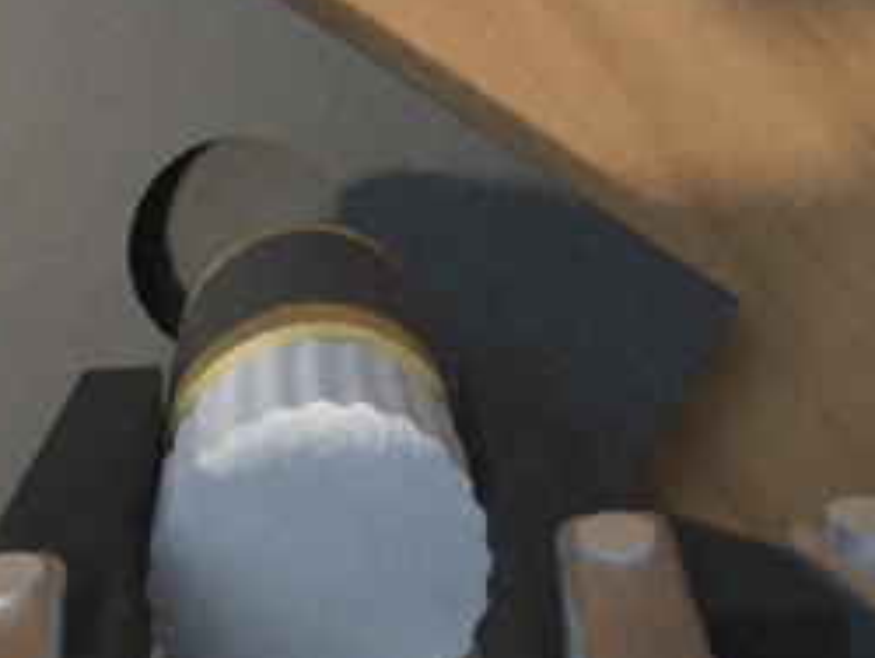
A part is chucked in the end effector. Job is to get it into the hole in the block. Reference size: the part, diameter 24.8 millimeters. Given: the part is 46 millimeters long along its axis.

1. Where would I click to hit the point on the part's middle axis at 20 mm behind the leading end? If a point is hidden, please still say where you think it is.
x=309, y=420

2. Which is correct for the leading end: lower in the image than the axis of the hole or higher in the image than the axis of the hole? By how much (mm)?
4.9 mm lower

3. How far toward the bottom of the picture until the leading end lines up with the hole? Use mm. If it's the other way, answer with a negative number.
-4.9

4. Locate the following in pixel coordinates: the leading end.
x=303, y=340

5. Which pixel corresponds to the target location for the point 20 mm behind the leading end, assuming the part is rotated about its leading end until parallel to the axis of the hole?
x=309, y=395

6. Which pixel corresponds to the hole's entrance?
x=240, y=246

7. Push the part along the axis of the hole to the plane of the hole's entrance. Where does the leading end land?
x=296, y=286

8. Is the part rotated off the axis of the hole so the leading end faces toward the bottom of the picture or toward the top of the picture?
Up

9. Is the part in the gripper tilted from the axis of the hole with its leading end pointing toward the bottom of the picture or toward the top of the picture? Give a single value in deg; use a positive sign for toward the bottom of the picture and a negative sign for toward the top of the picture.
-6
